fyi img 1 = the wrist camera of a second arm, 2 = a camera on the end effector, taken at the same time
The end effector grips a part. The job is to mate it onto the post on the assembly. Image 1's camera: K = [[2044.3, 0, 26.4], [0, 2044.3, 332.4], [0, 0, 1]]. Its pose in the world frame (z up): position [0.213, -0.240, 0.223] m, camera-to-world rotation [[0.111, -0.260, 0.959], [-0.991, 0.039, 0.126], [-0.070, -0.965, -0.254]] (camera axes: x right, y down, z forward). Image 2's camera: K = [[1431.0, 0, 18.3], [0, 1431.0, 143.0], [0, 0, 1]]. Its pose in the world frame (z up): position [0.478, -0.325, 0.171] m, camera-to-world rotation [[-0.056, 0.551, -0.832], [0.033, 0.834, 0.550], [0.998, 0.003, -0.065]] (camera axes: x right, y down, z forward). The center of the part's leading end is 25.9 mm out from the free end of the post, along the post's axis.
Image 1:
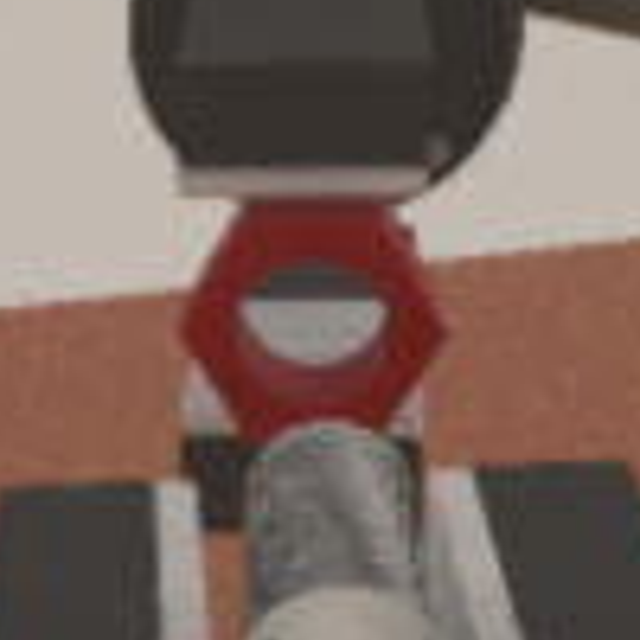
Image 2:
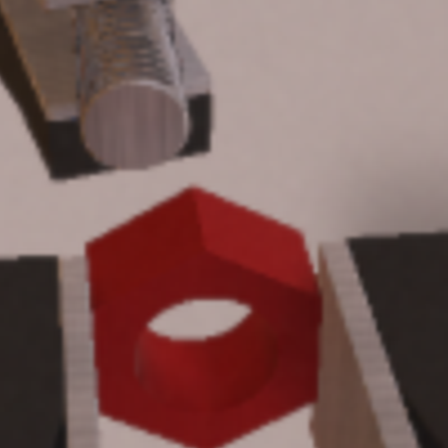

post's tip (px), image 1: (328, 497)
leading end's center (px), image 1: (311, 334)
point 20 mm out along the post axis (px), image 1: (320, 401)
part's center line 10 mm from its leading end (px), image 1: (314, 297)
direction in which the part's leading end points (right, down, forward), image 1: [-0.15, 0.32, -0.94]
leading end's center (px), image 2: (193, 285)
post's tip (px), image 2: (134, 128)
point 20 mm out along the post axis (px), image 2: (147, 243)
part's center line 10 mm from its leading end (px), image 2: (205, 356)
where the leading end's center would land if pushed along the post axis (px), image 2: (170, 130)
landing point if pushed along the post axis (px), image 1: (320, 448)
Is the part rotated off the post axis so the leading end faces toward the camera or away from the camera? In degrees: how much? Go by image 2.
away, 2 deg
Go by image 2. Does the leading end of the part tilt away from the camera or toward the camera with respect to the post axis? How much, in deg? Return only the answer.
away, 2 deg
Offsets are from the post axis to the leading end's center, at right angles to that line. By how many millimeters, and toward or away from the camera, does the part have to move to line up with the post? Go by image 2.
1 mm toward the camera.
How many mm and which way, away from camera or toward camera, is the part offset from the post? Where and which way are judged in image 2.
1 mm away from the camera.
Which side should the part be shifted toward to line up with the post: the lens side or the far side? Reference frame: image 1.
the far side
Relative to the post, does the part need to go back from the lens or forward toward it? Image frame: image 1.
Back from the lens, 4 mm.
